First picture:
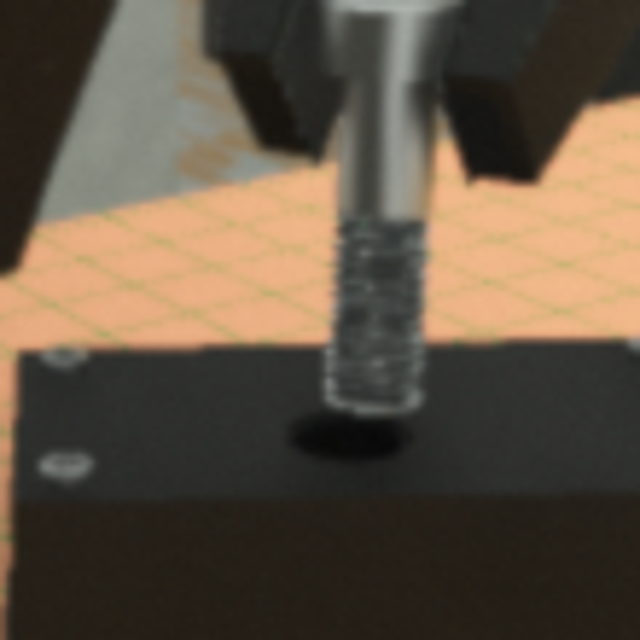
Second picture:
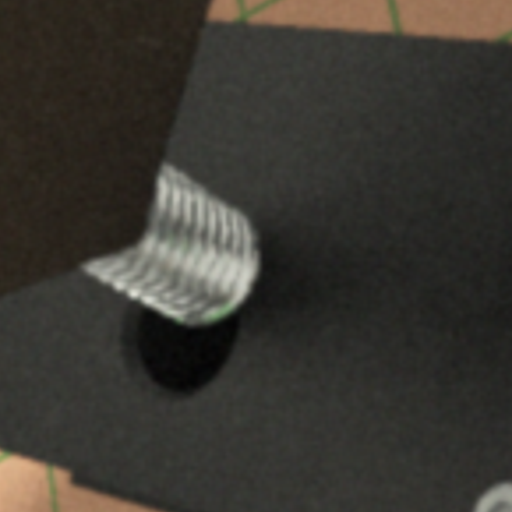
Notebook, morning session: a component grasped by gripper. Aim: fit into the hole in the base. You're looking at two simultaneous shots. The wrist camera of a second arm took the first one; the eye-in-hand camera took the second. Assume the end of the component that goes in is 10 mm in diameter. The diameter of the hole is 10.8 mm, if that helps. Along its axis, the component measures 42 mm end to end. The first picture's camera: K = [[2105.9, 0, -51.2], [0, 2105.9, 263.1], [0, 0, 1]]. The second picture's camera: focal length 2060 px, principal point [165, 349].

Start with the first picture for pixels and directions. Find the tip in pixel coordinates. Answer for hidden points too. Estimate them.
[372, 401]
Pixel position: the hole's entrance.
[347, 435]
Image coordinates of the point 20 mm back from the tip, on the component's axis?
[383, 209]
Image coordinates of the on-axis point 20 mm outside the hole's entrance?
[352, 245]
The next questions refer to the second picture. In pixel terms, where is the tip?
[211, 267]
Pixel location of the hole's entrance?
[179, 323]
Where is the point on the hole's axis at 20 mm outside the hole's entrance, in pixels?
[3, 262]
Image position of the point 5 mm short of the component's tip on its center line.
[174, 245]
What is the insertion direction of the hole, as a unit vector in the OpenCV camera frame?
[0.65, 0.22, 0.73]
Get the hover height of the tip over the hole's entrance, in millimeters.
1.5 mm
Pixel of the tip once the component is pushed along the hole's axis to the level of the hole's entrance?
[223, 271]
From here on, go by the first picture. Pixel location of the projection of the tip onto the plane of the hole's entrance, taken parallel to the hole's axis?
[371, 415]
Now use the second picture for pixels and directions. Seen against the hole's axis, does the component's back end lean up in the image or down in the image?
Up
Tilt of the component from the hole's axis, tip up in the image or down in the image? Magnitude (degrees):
Down, 6°
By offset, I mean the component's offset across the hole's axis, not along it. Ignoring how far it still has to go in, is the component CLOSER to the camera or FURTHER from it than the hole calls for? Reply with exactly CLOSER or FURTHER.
CLOSER
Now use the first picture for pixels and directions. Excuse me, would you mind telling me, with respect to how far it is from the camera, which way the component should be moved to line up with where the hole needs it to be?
Nearer the camera
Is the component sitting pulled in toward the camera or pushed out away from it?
Pushed out away from the camera, 5.2 mm.
